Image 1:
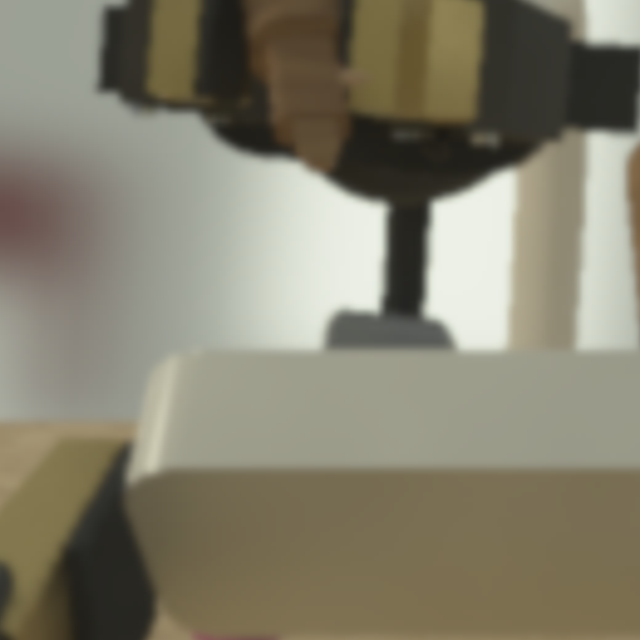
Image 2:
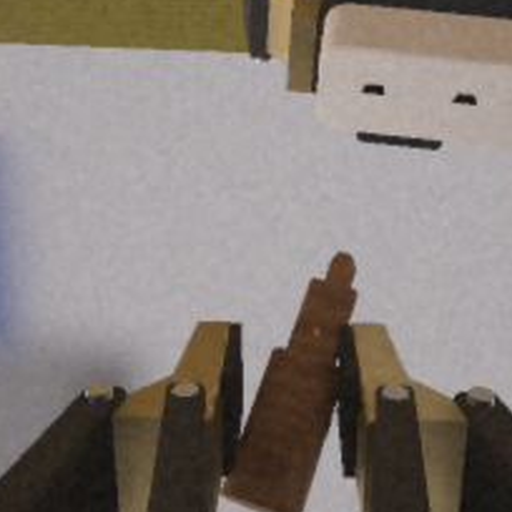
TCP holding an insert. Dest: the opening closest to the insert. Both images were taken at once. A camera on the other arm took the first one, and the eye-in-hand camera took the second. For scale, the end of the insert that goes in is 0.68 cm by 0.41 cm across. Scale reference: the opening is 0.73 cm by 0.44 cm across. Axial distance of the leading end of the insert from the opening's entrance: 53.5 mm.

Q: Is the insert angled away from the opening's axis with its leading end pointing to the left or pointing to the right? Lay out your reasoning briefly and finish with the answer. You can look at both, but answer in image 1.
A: Leading end at x=319, y=167
30 mm back along its center line: x=299, y=45
If it were straight, that would be at x=335, y=44
The difference has a component of 35.5 px to the left
At about 6.01 px/mm, that's 35.5 / 6.01 = 5.9 mm
Its rear end leans asin(5.9 / 30) = 11° that way, so its leading end points to the right
Answer: Right
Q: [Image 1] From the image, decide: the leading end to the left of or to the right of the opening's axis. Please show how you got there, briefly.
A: Leading end at x=319, y=167, opening at x=302, y=455
Gap along the axis ≈ 53.5 mm
Pushed straight in, it lands at x=279, y=466
Its miss has a component of 21.8 px to the left
Scale that way ≈ 8.19 px/mm
Offset = 21.8 / 8.19 = 2.7 mm
Answer: Left
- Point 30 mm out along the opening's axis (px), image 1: x=324, y=272
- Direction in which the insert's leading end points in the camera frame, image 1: [0.20, 0.70, -0.69]
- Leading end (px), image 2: x=345, y=254
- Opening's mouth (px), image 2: x=373, y=89
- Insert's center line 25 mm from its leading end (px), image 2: x=312, y=351
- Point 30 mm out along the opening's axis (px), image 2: x=365, y=179
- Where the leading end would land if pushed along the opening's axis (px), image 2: x=363, y=82
